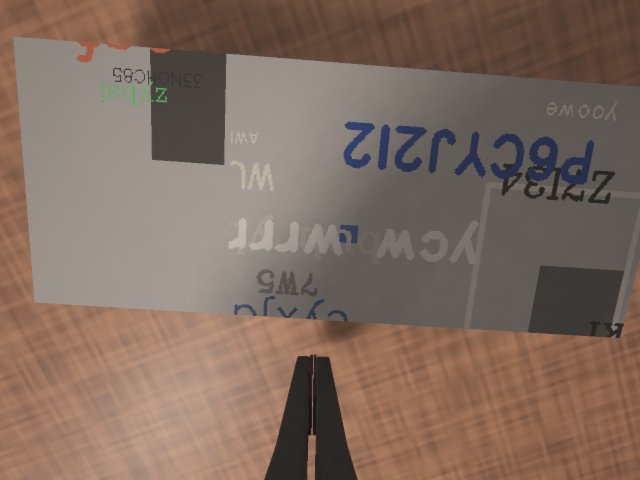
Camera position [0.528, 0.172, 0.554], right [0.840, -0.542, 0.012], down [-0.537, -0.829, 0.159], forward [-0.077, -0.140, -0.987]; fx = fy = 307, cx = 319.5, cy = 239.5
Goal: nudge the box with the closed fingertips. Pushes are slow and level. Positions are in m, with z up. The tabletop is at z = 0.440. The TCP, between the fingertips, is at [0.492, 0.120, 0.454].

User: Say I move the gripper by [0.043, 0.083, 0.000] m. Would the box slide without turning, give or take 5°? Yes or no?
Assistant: No

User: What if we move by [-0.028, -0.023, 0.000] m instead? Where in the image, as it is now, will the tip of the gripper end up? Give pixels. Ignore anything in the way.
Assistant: [283, 457]
